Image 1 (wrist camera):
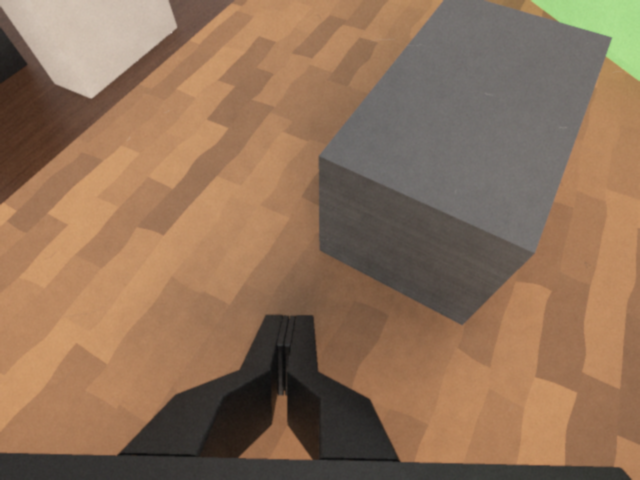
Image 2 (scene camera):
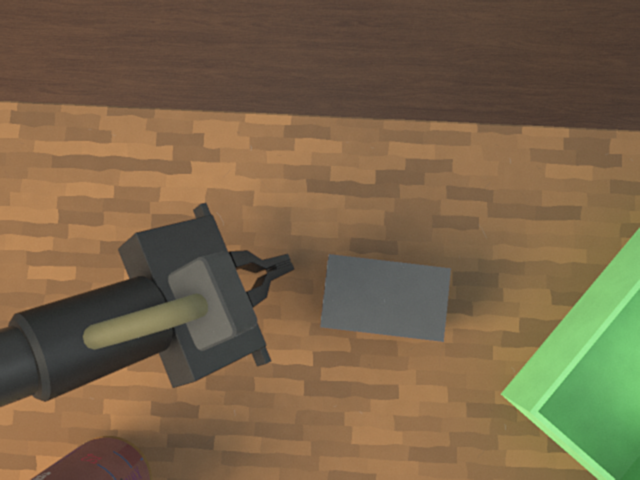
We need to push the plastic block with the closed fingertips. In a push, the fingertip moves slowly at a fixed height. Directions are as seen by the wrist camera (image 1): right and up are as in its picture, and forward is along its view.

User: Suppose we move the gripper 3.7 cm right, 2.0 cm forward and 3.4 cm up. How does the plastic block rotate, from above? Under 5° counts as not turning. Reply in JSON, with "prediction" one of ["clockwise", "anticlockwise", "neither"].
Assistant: {"prediction": "neither"}

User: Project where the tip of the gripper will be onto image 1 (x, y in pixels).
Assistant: (397, 227)

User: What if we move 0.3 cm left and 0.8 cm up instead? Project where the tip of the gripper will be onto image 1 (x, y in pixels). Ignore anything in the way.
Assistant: (280, 310)
